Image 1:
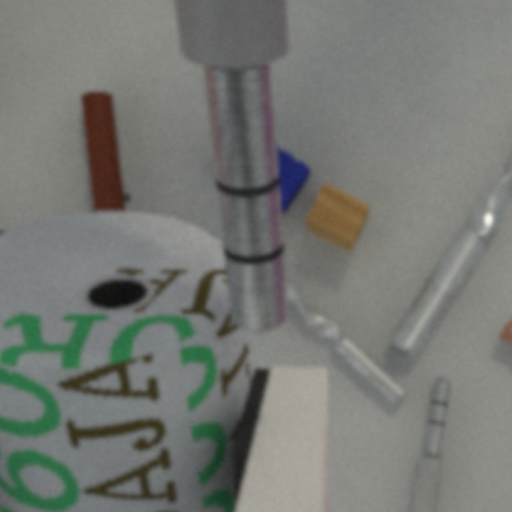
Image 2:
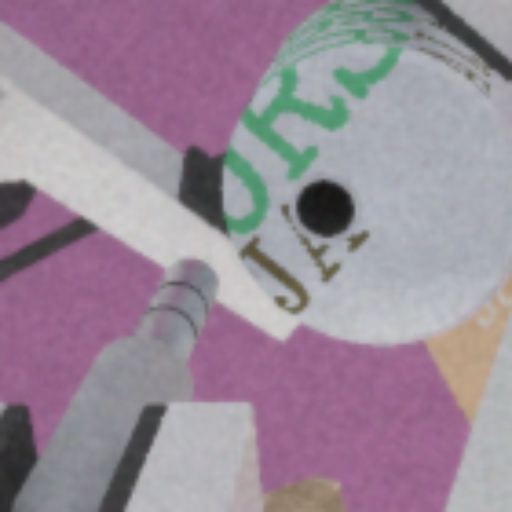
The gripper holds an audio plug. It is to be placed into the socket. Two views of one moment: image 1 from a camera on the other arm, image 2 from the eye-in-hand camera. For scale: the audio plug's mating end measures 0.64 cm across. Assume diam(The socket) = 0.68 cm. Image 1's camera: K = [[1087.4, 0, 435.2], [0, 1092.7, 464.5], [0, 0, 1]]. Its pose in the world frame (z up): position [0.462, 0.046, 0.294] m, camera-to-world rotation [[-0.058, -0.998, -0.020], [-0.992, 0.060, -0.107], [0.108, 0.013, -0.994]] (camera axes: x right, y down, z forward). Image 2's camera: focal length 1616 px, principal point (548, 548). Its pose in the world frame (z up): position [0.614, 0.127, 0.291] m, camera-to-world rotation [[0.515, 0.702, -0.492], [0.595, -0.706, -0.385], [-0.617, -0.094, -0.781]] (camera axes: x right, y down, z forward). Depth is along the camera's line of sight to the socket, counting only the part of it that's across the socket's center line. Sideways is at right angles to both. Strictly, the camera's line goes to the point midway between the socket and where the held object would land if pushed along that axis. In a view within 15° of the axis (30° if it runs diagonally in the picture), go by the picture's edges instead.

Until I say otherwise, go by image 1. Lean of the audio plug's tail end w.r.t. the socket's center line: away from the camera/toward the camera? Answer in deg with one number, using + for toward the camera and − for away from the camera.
0.0

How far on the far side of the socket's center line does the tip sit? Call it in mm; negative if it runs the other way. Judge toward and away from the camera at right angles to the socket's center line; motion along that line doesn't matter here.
-9.8

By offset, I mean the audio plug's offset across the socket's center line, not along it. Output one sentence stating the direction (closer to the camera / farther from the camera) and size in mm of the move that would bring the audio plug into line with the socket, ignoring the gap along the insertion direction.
Move it 9.8 mm farther from the camera.
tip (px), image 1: (260, 322)
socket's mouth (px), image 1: (117, 293)
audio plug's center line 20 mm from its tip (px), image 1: (244, 150)
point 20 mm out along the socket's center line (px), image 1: (85, 125)
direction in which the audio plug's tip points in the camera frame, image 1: [-0.02, 0.77, 0.63]
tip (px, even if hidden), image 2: (193, 280)
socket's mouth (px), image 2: (325, 208)
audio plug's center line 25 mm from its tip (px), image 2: (152, 363)
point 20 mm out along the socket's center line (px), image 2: (306, 267)
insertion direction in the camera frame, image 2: [-0.02, -0.49, 0.87]
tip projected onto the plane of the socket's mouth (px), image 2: (193, 280)
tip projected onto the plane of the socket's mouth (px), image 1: (260, 323)
